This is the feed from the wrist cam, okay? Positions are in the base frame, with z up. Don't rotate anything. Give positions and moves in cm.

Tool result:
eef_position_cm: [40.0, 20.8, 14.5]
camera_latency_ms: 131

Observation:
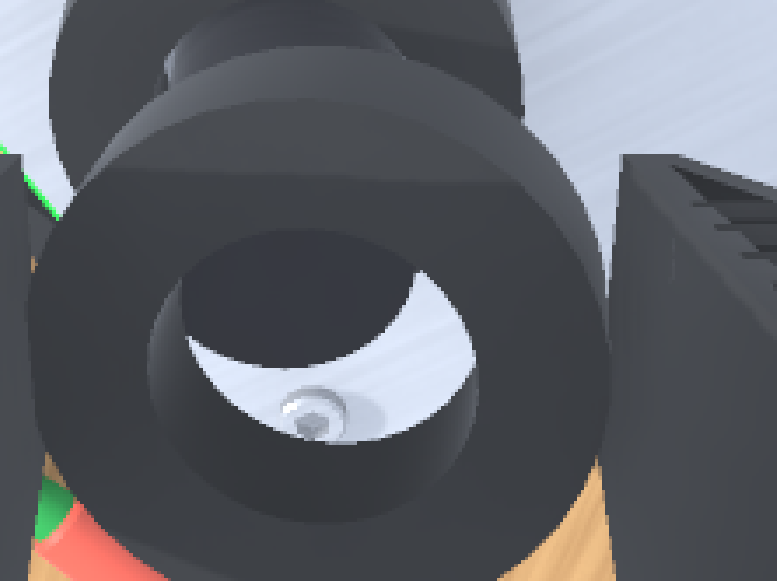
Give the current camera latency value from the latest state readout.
131 ms
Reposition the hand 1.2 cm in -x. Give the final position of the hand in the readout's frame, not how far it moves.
[38.8, 20.8, 14.5]
